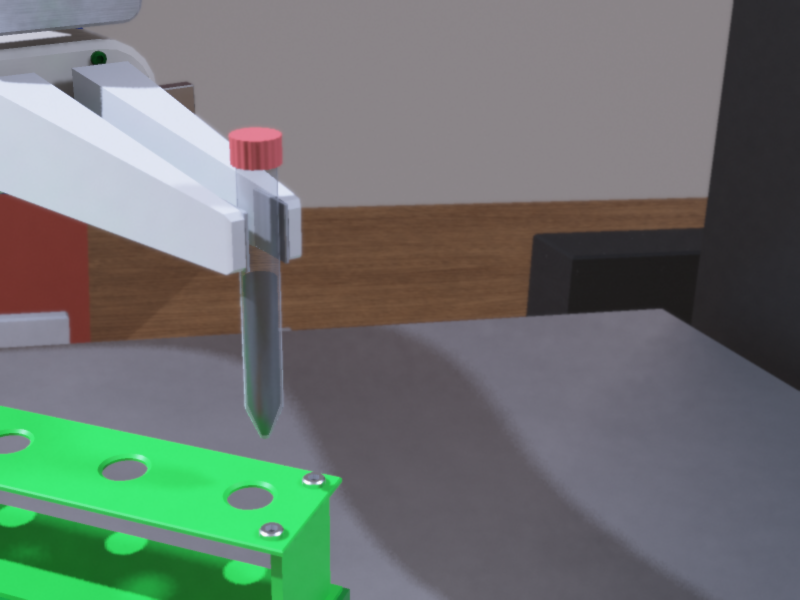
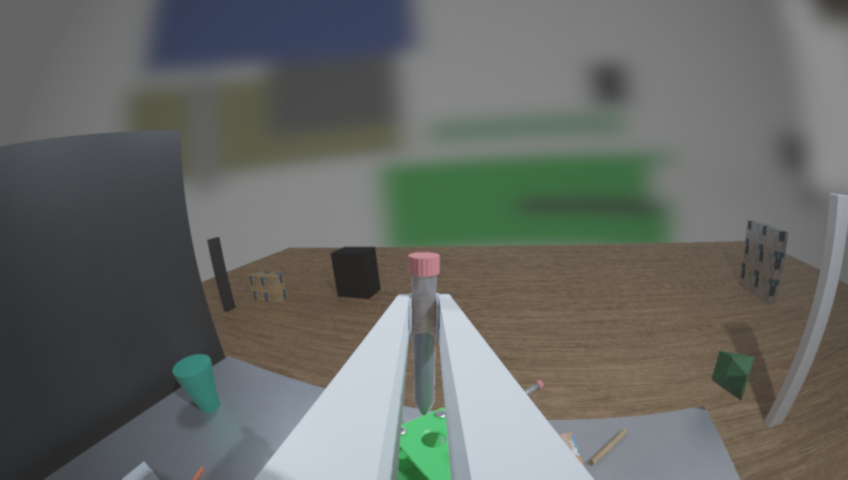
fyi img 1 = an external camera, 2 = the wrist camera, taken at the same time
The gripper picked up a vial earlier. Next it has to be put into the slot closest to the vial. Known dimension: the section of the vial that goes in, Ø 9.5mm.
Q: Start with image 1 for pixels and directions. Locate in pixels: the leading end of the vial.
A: [265, 436]
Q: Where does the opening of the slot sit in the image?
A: [250, 494]
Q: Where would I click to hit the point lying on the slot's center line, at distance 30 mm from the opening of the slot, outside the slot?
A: [246, 389]
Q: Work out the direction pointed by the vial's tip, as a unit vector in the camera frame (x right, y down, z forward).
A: [-0.02, 0.92, 0.39]
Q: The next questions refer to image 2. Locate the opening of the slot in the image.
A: [432, 438]
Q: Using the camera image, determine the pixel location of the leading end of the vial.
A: [424, 414]
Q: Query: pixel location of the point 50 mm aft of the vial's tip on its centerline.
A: [424, 321]
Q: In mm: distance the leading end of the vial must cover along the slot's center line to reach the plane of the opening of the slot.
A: 15.9 mm
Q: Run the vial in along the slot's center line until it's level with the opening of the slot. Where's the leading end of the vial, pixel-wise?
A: [424, 437]
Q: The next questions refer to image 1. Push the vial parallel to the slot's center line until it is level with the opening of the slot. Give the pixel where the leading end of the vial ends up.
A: [267, 491]
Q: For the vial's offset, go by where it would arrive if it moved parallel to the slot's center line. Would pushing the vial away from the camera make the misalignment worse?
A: Yes
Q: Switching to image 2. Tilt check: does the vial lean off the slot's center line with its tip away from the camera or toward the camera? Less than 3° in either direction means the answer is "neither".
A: neither
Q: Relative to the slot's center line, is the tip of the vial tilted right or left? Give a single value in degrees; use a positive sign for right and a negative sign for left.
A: 0
